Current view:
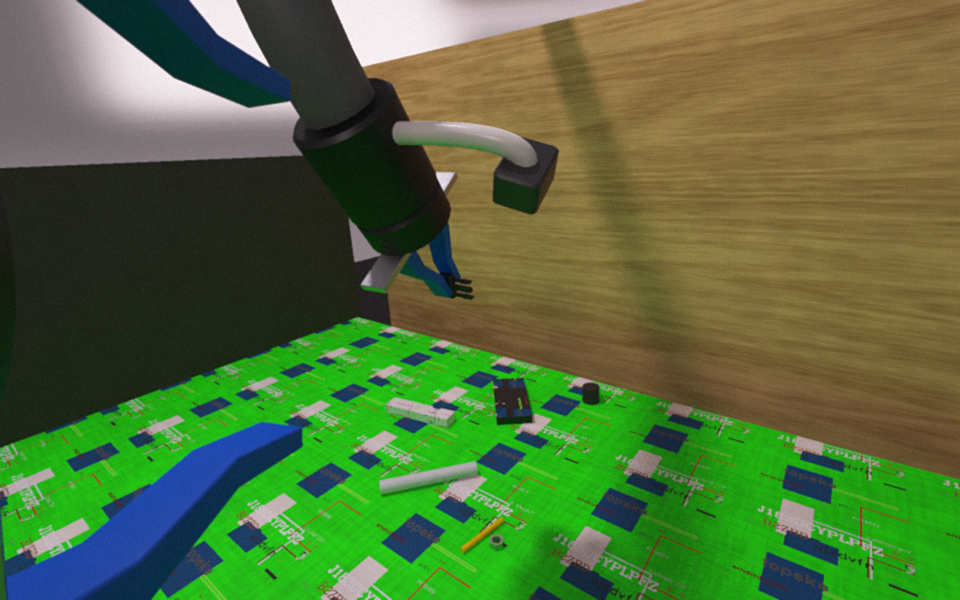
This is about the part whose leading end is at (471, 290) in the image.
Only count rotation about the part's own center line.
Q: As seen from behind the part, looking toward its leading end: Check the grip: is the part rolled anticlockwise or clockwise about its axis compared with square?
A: anticlockwise
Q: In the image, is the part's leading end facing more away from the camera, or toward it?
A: toward
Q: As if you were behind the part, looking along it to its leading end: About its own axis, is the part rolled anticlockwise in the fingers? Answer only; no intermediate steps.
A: yes
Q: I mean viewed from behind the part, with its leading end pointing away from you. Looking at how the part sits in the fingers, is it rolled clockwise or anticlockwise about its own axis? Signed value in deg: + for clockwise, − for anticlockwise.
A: -22
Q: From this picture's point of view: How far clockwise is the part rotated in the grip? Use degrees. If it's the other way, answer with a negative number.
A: +22
